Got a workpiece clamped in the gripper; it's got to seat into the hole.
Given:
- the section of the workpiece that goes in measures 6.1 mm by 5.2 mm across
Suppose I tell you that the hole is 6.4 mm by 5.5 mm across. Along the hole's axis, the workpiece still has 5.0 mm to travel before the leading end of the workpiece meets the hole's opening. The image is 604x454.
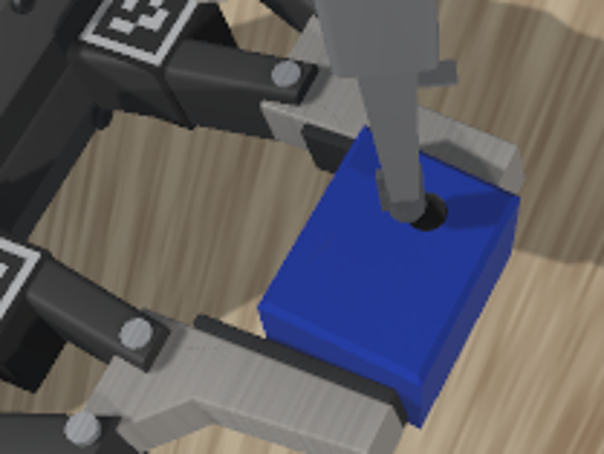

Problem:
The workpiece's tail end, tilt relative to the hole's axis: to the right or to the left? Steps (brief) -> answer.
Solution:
Tip at [406, 205]
50 mm back along its center line: [384, 40]
If it were straight, that would be at [403, 17]
The difference has a component of 19.0 px to the left
At about 9.54 px/mm, that's 19.0 / 9.54 = 2.0 mm
Its tail end leans asin(2.0 / 50) = 2° that way, so its tip points to the right
So: Left
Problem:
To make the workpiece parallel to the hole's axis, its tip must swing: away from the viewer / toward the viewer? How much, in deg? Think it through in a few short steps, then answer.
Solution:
If it were straight, the workpiece would be seen about 23° from end-on
It's seen about 20° from end-on
Its tail end leans 23 - 20 = 3° toward the viewer, so its tip points away from the viewer
So: 3° toward
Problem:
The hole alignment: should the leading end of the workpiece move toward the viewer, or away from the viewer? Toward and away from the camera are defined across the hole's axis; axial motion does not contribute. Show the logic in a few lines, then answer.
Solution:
Tip at [406, 205], hole at [426, 211]
Gap along the axis ≈ 5.0 mm
Pushed straight in, it lands at [406, 219]
Its miss has a component of 7.8 px toward the viewer
Scale that way ≈ 6.57 px/mm
Offset = 7.8 / 6.57 = 1.2 mm
So: Away
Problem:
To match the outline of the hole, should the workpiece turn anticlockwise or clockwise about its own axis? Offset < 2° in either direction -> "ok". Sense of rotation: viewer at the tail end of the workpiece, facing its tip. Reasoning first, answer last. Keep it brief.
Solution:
Across its tip, its midline runs from [384, 207] to [428, 203]
Matched to the hole, that would run from [387, 196] to [426, 214]
So it's rolled about 32° anticlockwise
So: Clockwise
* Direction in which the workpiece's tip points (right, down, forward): [-0.02, 0.35, 0.94]
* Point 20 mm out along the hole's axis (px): [426, 150]
